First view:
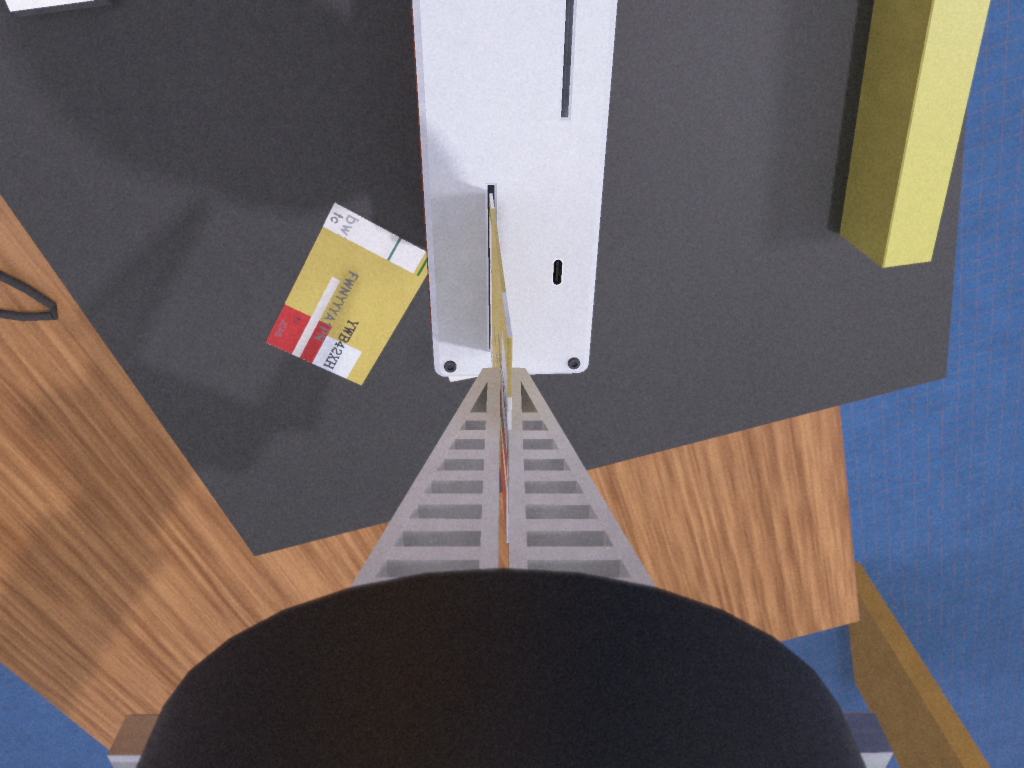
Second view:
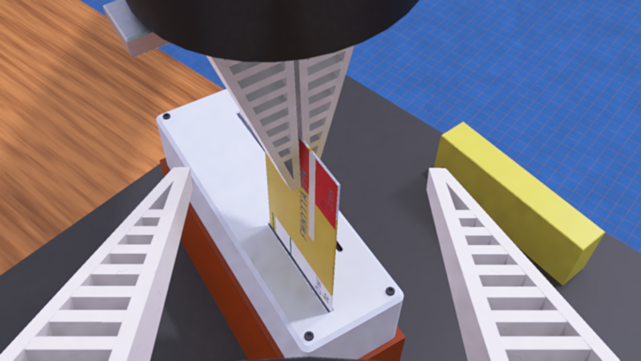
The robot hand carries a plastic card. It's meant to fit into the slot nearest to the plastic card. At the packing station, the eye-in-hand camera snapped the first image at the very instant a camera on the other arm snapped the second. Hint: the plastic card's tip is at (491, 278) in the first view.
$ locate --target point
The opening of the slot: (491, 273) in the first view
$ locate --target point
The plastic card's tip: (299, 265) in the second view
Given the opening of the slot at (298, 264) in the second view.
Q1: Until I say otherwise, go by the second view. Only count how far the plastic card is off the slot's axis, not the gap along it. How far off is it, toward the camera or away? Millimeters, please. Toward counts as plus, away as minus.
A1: +1.2 mm
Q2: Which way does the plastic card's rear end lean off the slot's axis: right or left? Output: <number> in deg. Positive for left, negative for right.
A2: 0
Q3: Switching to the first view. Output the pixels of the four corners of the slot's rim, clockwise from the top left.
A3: (487, 186), (494, 186), (495, 349), (489, 349)
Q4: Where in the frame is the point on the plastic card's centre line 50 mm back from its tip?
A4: (500, 361)
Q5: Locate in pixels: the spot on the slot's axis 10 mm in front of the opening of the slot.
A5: (493, 287)
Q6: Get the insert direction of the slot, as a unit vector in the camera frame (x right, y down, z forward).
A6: [-0.07, -0.54, 0.84]
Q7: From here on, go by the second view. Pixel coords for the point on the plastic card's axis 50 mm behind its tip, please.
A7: (298, 196)
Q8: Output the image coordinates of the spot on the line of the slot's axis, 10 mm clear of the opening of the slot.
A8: (298, 252)
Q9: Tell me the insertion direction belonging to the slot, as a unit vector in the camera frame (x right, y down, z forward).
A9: [-0.01, 0.63, 0.77]
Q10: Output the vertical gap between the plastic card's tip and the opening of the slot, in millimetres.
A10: 1.1 mm
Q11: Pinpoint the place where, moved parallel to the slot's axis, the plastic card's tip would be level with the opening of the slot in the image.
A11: (299, 266)
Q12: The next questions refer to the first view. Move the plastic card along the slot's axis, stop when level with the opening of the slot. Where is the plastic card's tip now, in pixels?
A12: (491, 277)
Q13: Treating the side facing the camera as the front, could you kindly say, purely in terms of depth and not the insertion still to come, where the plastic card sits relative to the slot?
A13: Behind it
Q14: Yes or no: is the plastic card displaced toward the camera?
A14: No
